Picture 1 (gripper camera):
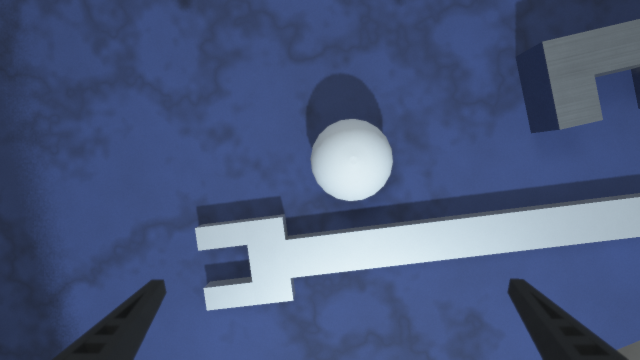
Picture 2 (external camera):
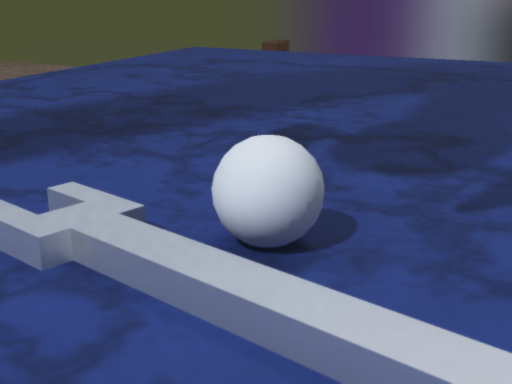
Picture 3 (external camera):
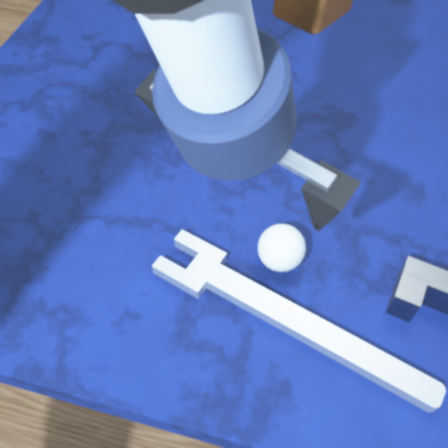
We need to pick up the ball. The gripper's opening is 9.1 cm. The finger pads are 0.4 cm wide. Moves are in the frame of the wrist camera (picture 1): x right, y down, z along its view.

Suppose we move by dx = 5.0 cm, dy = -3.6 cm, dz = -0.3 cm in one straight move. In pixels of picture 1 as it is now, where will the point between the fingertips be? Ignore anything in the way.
(531, 147)

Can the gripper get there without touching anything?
Yes

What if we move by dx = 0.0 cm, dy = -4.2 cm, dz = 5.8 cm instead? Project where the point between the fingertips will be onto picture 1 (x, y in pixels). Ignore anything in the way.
(329, 145)

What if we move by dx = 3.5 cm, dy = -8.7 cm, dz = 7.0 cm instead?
(409, 44)

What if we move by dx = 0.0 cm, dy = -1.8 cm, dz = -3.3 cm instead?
(340, 234)

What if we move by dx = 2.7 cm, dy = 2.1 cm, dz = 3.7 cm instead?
(406, 319)

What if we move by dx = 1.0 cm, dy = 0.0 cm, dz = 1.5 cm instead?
(364, 271)

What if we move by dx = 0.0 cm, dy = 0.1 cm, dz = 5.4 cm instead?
(329, 253)
